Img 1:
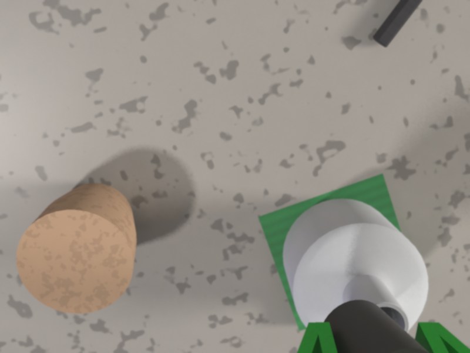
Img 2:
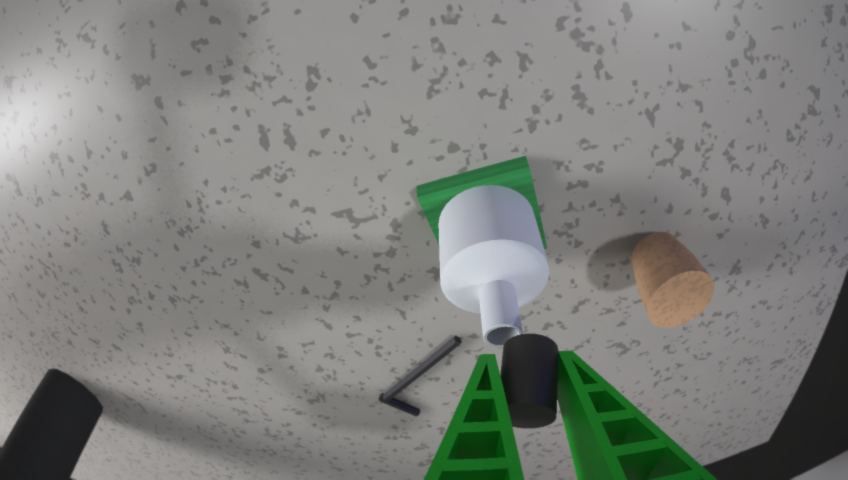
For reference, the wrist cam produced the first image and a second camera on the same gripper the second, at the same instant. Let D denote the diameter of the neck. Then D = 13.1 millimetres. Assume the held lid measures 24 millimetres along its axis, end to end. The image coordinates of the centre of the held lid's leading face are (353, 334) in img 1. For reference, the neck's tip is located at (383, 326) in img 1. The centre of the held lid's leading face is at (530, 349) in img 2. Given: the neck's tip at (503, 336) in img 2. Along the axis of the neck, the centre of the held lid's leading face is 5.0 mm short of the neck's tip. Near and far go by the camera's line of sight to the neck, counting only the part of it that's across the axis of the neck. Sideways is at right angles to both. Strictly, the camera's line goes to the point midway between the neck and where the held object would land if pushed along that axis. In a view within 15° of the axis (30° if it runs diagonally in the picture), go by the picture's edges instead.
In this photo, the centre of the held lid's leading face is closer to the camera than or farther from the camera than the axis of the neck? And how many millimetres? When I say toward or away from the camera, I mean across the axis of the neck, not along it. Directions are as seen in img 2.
2.7 mm farther
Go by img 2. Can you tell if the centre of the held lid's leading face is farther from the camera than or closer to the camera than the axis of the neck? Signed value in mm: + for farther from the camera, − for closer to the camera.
2.7
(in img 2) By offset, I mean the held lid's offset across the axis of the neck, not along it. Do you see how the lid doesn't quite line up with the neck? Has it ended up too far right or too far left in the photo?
It's ended up too far right.
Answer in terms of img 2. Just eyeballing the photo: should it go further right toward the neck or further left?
It should go further left.
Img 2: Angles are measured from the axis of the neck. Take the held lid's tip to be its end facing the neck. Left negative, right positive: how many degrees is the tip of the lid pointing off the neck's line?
11°
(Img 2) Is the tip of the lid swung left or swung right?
It's swung right.
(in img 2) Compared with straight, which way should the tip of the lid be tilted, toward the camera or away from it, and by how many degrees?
Toward the camera, 3°
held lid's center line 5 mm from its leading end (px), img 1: (362, 344)
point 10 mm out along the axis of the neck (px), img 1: (395, 346)
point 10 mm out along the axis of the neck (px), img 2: (506, 362)
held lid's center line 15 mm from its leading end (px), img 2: (528, 389)
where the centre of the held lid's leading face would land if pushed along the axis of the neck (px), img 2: (528, 336)
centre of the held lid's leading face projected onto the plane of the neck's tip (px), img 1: (349, 324)
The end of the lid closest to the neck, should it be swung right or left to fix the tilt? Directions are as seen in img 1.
It should be swung right.
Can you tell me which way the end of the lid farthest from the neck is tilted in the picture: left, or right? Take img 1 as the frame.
Right
